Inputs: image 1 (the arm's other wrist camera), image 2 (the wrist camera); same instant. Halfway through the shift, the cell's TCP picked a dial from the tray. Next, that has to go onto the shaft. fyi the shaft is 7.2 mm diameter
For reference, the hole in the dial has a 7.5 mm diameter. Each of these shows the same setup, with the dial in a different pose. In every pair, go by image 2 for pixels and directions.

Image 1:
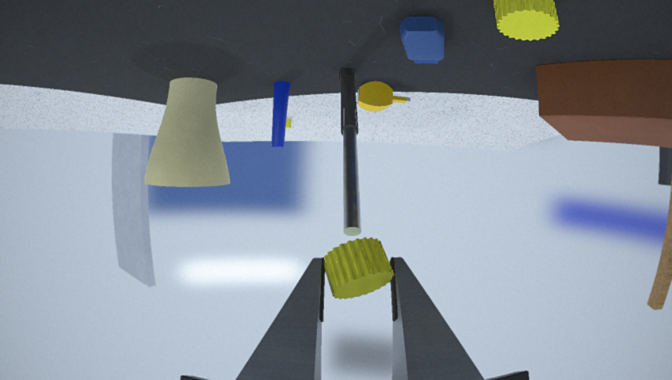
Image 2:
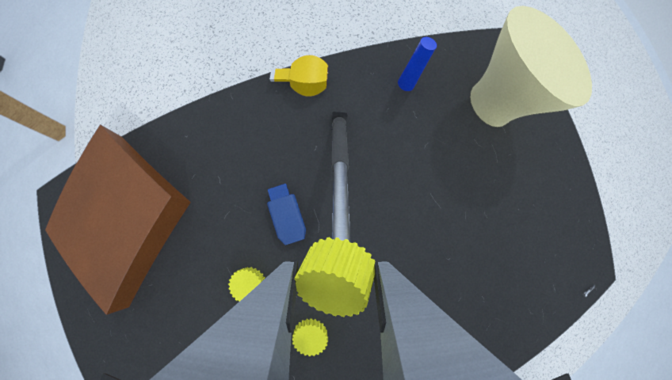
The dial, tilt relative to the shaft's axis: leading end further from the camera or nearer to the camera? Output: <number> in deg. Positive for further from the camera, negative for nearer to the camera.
1
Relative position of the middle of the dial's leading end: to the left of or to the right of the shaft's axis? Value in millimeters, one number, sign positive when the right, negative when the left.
0.1
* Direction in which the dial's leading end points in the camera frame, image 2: [0.29, -0.54, 0.79]

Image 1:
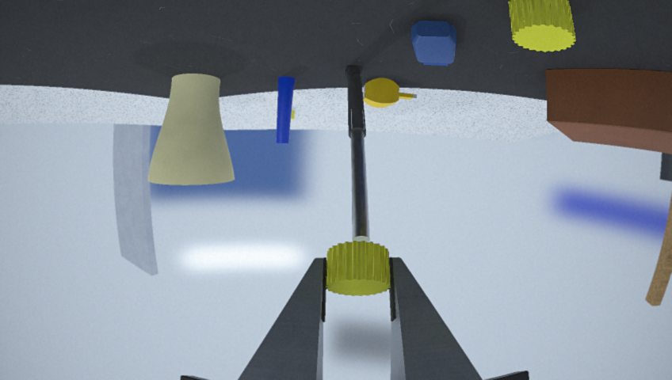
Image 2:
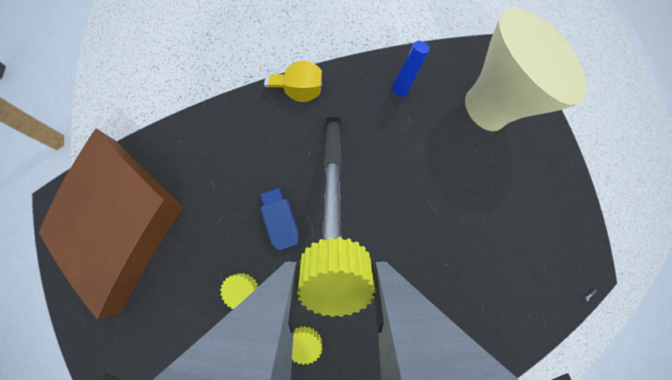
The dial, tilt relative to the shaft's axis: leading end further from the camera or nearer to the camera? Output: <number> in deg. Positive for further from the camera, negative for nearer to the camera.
1
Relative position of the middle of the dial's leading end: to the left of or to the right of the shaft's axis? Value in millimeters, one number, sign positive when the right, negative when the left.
1.4
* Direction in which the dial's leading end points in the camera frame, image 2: [-0.02, -0.52, 0.85]

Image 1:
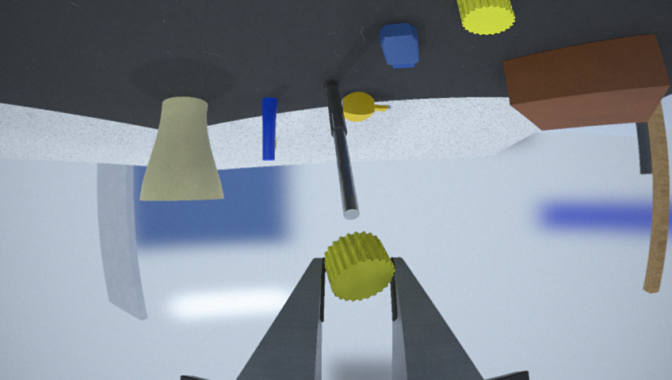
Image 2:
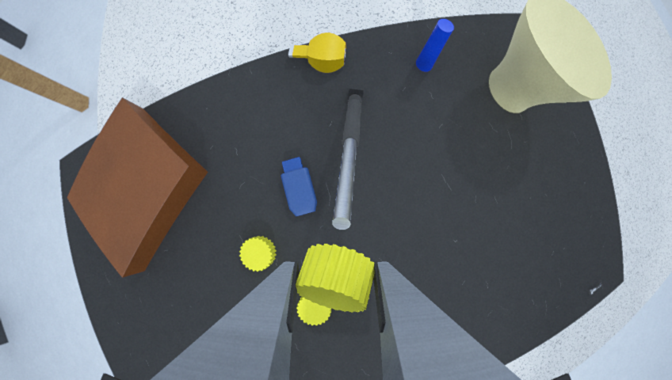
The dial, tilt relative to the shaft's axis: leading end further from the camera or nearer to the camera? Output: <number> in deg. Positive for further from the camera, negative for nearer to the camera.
-13
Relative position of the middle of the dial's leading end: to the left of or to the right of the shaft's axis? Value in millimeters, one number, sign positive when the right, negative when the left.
1.5
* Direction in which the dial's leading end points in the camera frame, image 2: [0.26, -0.76, 0.59]

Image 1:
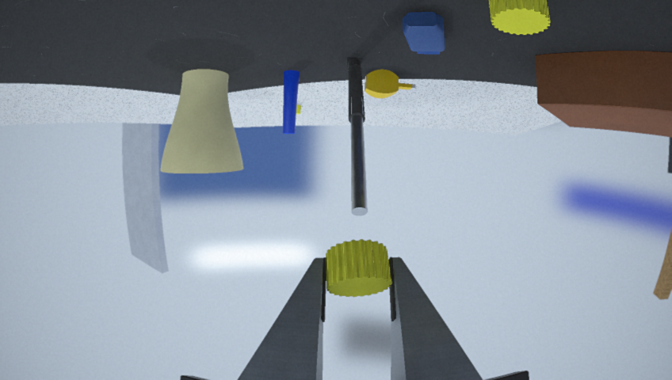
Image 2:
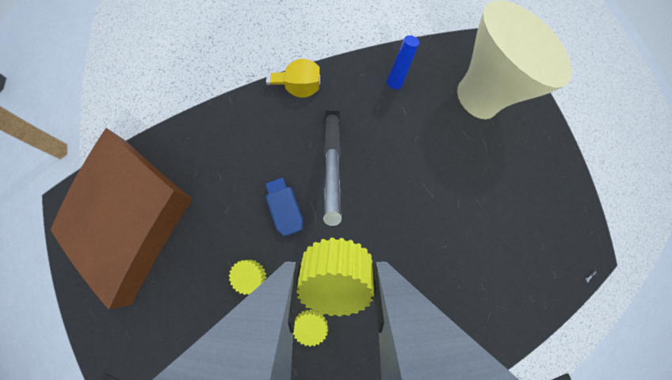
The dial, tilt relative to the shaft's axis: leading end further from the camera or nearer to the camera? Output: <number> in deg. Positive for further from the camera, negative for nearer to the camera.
-2
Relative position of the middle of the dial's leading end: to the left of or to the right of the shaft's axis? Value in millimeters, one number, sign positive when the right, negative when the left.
1.6
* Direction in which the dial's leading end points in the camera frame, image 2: [0.06, -0.56, 0.83]

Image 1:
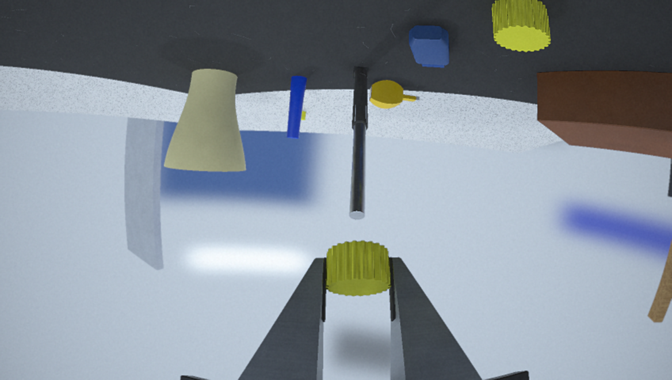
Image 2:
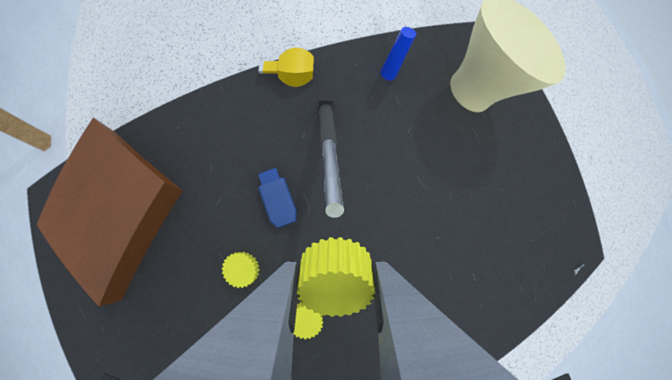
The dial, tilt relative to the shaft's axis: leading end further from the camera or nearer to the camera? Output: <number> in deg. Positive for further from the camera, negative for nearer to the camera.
2
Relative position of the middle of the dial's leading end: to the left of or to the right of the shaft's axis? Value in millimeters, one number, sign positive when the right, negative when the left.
-1.2
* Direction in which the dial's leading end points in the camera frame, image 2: [0.00, -0.53, 0.85]

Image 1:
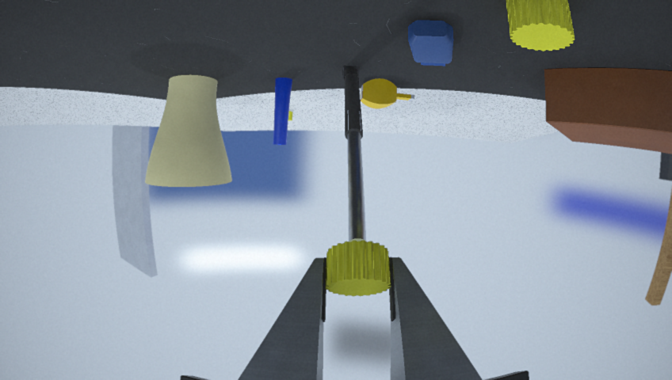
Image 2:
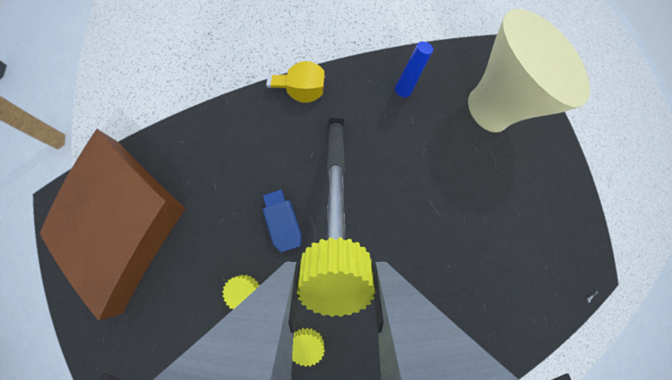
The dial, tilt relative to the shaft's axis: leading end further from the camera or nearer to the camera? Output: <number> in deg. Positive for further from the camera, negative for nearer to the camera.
0
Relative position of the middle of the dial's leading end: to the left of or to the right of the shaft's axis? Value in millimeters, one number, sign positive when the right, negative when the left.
0.0
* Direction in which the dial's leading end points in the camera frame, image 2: [0.00, -0.53, 0.85]
